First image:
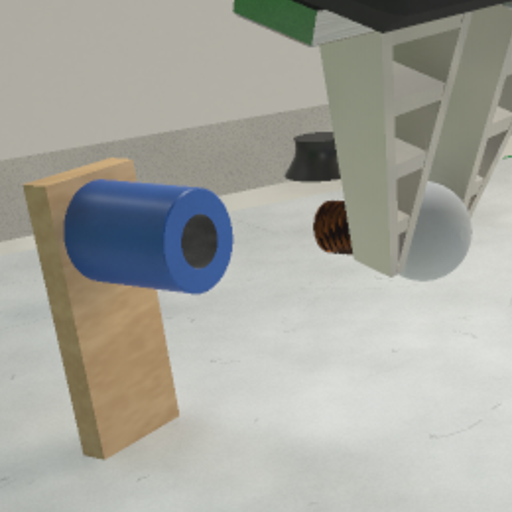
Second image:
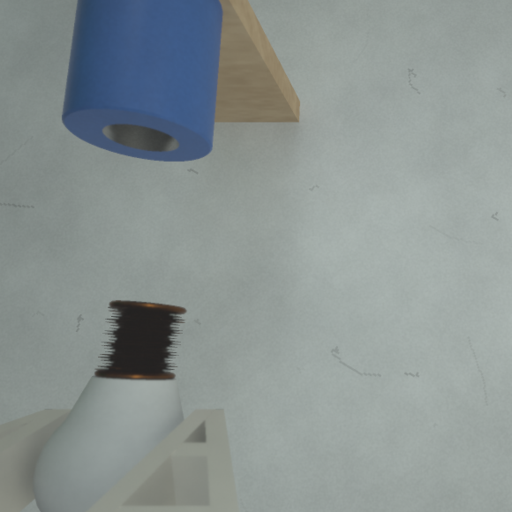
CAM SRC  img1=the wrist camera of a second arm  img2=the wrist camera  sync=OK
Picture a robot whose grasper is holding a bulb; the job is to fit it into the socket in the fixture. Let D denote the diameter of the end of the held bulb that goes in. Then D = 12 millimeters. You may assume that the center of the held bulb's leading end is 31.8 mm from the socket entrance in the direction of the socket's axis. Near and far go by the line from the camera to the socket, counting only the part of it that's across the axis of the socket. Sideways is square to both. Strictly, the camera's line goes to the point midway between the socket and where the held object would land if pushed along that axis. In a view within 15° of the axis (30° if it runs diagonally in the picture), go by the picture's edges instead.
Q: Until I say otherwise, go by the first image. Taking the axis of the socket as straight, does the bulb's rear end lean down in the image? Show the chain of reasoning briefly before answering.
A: Leading end at (329, 226)
30 mm back along its center line: (441, 232)
If it were straight, that would be at (446, 238)
The difference has a component of 4.9 px up in the image
At about 4.81 px/mm, that's 4.9 / 4.81 = 1.0 mm
Its rear end leans asin(1.0 / 30) = 2° that way, so its leading end points down in the image
Answer: No
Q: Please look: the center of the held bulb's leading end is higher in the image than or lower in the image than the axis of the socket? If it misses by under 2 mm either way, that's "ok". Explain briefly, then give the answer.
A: Leading end at (329, 226), socket at (199, 241)
Gap along the axis ≈ 31.8 mm
Pushed straight in, it lands at (216, 216)
Its miss has a component of 27.1 px up in the image
Scale that way ≈ 4.35 px/mm
Offset = 27.1 / 4.35 = 6.2 mm
Answer: Higher
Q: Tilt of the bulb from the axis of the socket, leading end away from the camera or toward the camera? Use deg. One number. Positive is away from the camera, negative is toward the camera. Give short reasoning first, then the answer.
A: If it were straight, the bulb would be seen about 55° from end-on
It's seen about 51° from end-on
Its rear end leans 55 - 51 = 4° toward the camera, so its leading end points away from the camera
Answer: 4
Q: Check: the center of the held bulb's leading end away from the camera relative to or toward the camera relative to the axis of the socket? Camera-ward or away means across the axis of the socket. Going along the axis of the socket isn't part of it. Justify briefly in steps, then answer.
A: The first image: leading end at (329, 226), socket at (199, 241)
The second image: leading end at (149, 304), socket at (142, 138)
Let g be the gap along the axis, d the offset away from the first image's camera, and s the offset downward in the first image
s ≈ -6.2 mm
In the first image it looks 27.5 mm out along the axis: 0.76 g + 0.65 d + 0.01 s = 27.5
In the second image it looks 3.6 mm across the axis (right is positive): 0.97 d + 0.23 s = 3.6
Solving: g = 31.8 mm, d = 5.2 mm
Answer: Away
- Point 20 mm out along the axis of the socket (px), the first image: (269, 249)
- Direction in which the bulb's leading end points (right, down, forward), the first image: [-0.86, -0.13, 0.50]
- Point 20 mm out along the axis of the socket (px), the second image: (131, 241)
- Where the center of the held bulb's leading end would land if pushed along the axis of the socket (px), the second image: (166, 129)
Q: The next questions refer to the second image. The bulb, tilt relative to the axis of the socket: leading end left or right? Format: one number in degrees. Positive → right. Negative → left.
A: 5
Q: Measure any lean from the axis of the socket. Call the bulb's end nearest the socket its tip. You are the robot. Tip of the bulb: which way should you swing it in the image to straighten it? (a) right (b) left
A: b
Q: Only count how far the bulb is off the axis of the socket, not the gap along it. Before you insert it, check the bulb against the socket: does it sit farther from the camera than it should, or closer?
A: Closer
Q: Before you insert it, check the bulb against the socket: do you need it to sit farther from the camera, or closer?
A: Farther
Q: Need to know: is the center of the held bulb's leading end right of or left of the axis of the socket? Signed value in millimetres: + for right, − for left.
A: 3.7
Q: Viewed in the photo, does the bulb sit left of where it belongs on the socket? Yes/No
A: No
